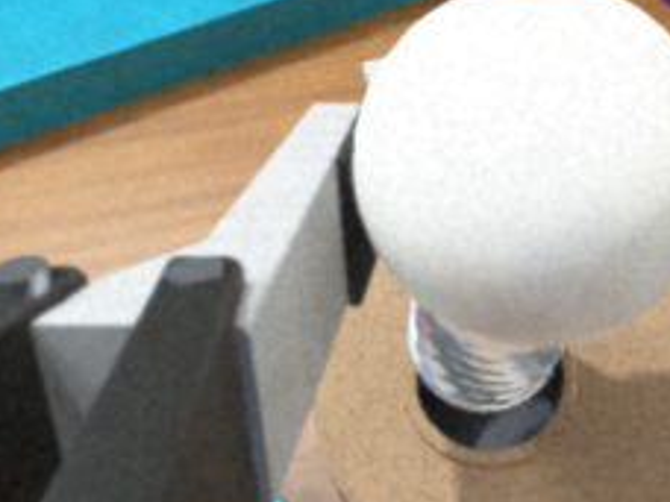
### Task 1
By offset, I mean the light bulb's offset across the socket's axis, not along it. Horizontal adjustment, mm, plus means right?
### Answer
1.4 mm
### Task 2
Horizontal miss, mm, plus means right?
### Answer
-1.4 mm
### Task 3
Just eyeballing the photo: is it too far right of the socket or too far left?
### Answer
It's too far left.
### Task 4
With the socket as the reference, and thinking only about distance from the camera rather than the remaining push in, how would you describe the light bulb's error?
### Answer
Further from the camera than the target
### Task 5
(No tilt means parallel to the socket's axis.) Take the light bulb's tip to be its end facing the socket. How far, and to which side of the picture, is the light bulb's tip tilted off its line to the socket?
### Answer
7° to the left
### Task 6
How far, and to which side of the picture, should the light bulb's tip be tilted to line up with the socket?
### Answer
7° to the right
